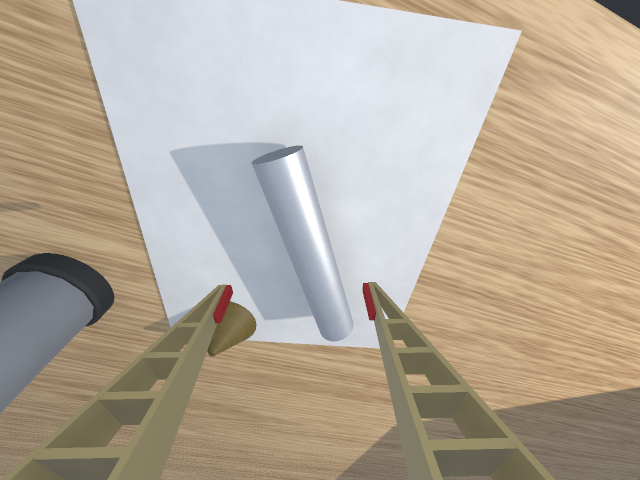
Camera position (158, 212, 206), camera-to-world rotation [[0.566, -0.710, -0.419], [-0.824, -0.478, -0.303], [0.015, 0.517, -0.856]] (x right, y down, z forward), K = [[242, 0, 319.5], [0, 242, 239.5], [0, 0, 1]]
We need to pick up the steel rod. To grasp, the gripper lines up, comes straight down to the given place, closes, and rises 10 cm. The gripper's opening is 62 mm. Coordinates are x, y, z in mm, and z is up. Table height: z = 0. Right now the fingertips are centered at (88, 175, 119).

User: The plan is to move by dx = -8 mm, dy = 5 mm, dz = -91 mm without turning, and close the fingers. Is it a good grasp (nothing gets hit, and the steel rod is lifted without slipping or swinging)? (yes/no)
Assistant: no
